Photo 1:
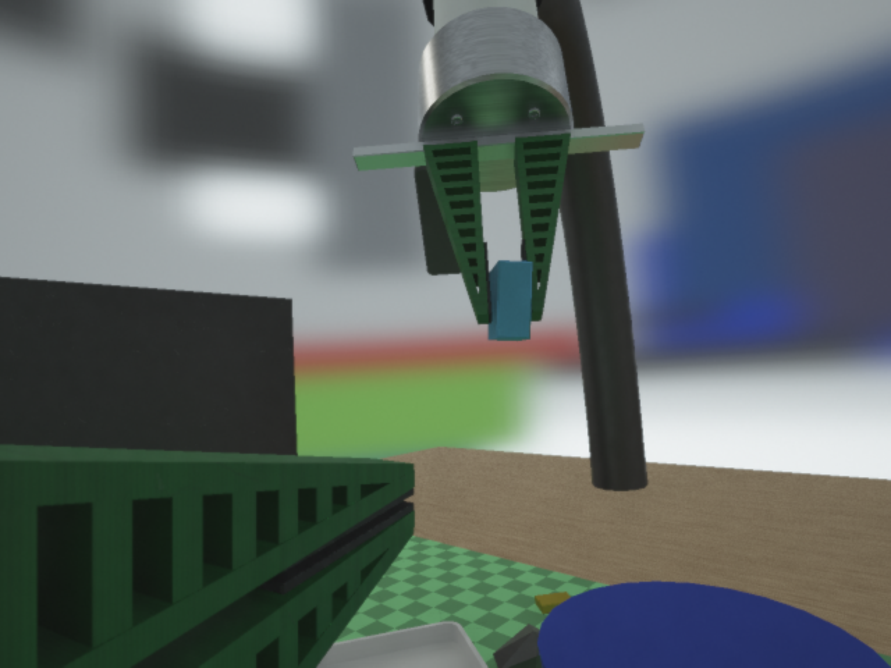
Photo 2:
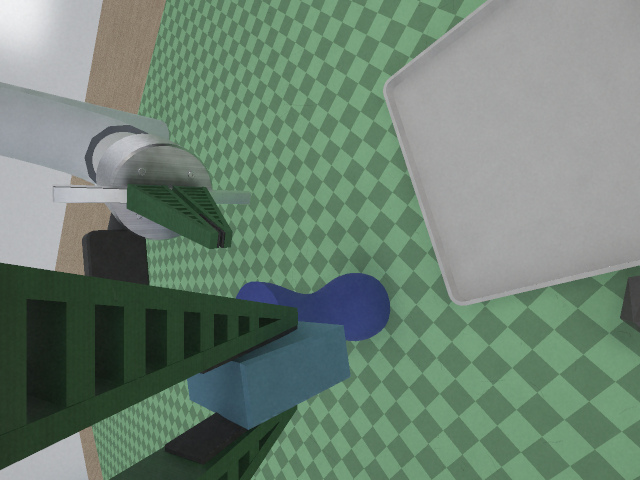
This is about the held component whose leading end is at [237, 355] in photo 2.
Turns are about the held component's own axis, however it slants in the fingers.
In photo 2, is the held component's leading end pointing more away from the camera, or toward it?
away
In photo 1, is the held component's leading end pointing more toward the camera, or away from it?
toward
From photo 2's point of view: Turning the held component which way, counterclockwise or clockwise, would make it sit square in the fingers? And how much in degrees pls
clockwise, 5°
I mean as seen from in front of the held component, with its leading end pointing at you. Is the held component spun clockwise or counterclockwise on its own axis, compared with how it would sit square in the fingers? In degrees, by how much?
clockwise, 5°
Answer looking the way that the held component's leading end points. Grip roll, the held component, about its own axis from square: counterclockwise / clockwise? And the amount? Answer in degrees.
counterclockwise, 5°
